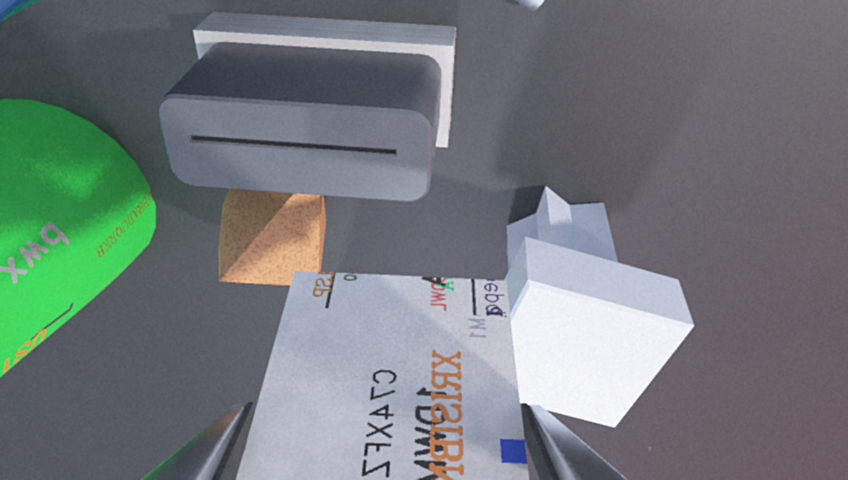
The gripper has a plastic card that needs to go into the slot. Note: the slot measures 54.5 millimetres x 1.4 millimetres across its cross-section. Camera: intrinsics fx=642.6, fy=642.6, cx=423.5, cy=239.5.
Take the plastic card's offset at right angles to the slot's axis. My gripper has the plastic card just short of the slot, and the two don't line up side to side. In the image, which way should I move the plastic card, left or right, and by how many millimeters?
Left, 36.9 mm
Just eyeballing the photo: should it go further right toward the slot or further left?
It should go further left.
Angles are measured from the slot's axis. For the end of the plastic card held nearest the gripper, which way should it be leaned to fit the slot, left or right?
left
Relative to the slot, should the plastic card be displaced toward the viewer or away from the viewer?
Toward the viewer
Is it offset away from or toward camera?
Away
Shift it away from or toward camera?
Toward
